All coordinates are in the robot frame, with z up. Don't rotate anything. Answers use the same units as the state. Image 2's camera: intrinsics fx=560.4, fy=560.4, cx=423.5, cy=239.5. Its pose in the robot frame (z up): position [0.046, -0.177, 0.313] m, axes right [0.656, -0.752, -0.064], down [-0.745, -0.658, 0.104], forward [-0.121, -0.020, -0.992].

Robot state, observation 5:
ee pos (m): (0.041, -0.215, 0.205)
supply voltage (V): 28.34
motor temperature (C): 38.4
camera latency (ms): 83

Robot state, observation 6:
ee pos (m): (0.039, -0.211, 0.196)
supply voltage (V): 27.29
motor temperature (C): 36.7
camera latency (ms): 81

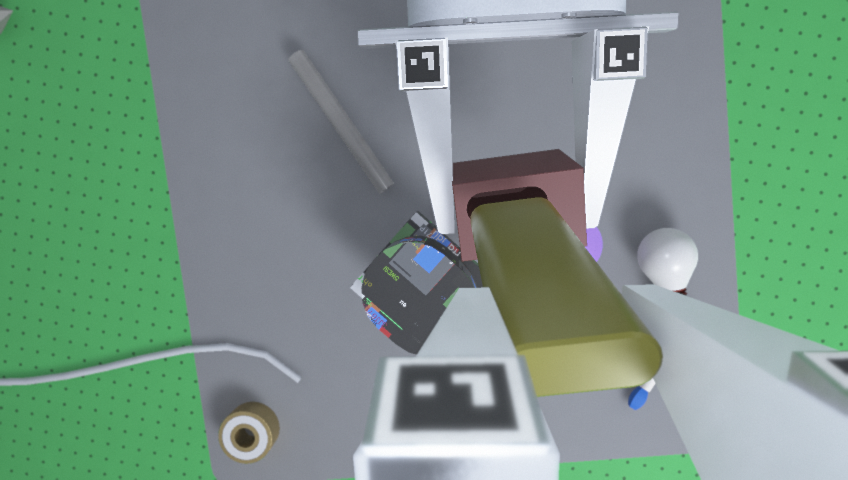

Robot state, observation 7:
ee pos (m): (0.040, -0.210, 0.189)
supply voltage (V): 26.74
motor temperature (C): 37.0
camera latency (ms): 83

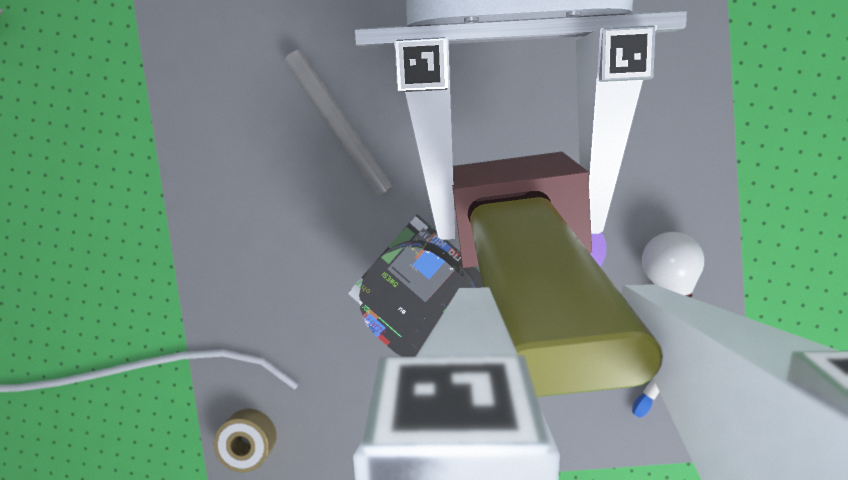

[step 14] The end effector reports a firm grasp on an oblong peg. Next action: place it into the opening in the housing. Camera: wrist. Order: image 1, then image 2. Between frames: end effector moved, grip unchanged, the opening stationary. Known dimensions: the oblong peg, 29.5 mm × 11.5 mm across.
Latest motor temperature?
37.0 C

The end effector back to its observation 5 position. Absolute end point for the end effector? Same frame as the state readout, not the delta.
(0.041, -0.215, 0.205)
